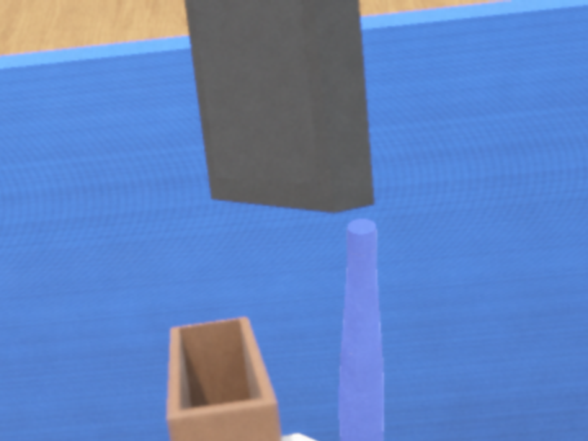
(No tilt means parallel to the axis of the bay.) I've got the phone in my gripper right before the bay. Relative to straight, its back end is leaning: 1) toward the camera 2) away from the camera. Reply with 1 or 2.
1
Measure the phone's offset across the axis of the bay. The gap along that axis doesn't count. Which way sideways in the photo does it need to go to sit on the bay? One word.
left
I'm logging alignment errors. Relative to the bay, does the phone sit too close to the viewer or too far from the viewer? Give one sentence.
It sits too far from the viewer.
